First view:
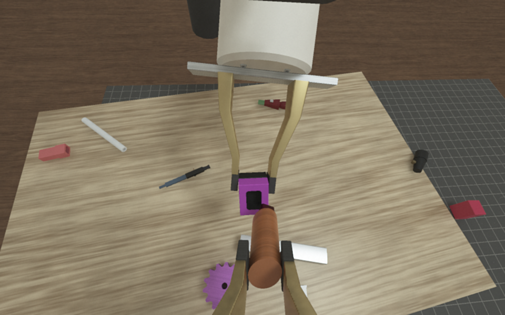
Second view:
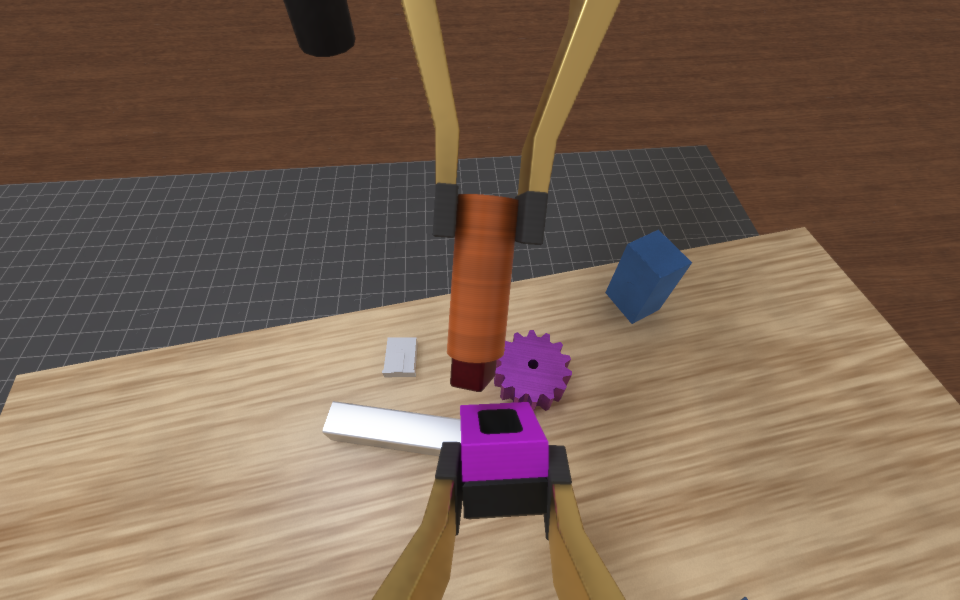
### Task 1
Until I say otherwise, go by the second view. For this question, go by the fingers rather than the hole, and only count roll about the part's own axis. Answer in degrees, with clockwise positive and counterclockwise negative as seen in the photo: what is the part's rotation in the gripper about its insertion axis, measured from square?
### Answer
+21°
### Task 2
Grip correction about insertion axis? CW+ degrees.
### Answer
-21°
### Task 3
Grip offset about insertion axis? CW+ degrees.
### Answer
+21°
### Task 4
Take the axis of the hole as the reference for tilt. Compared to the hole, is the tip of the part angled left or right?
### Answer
Left.
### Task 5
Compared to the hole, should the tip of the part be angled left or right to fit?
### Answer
Right.
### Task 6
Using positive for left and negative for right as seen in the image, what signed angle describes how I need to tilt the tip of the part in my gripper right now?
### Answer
-6°
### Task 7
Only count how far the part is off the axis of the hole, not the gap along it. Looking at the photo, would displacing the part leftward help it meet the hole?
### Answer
No
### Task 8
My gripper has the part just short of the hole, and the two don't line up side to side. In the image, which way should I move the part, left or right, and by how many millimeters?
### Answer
Right, 8 mm
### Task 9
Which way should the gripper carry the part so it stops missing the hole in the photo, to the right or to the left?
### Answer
It should carry it to the right.
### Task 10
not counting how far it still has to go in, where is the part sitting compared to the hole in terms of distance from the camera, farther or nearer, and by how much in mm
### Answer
farther, 4 mm
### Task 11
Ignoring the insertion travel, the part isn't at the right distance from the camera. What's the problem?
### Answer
It's too far from the camera.
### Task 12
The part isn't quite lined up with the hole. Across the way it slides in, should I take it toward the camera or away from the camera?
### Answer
toward
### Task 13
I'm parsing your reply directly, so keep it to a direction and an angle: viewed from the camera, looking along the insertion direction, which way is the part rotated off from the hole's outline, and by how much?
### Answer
clockwise 21°
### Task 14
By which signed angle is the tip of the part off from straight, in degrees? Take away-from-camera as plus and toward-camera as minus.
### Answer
+3°
